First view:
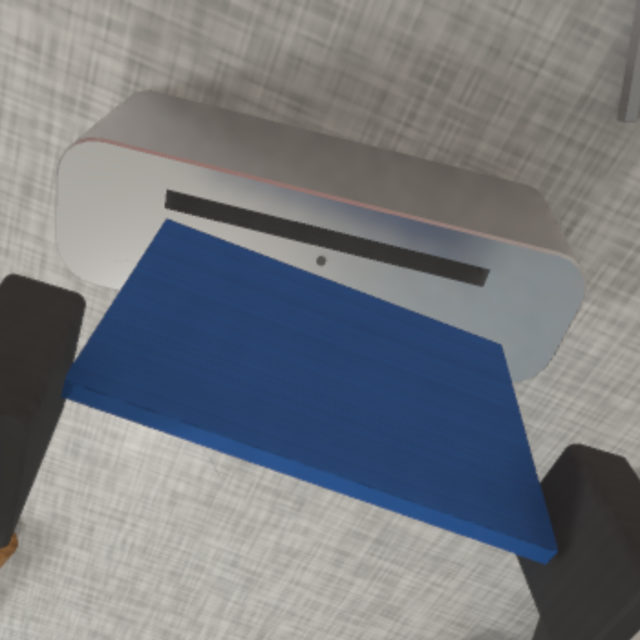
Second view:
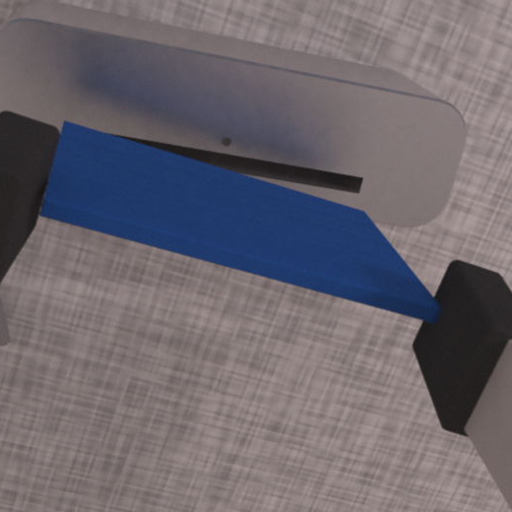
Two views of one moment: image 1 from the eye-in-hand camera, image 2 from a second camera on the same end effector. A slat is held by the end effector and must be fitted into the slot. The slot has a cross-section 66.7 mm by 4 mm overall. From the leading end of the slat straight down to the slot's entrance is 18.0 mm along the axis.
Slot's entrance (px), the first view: (327, 238)
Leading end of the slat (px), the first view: (335, 289)
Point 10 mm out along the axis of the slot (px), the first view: (324, 259)
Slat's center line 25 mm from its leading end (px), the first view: (328, 359)
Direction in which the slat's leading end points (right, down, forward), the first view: [0.13, -0.60, 0.79]
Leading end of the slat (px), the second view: (218, 173)
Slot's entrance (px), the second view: (222, 161)
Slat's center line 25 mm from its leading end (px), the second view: (232, 210)
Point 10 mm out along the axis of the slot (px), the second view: (227, 173)
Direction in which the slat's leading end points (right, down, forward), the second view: [-0.16, -0.37, 0.91]
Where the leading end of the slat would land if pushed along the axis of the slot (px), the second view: (210, 152)
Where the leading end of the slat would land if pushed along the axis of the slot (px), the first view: (339, 250)
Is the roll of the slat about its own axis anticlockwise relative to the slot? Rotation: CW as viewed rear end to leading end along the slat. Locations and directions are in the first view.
No
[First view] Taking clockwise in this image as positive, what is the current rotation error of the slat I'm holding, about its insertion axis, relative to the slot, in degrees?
+7°
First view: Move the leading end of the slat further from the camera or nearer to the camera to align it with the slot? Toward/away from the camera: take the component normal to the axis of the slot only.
Nearer
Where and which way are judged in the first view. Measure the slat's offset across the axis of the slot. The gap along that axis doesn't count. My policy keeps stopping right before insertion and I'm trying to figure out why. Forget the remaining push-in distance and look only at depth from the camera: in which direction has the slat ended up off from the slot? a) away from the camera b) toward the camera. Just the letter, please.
a
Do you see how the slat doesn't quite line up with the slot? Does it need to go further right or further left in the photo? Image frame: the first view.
It needs to go further left.
